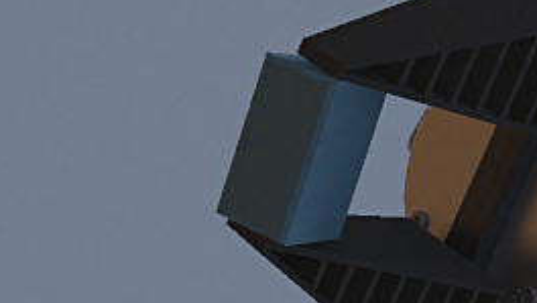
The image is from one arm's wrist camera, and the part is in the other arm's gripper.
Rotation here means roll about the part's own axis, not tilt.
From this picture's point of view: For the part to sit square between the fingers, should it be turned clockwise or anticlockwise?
clockwise
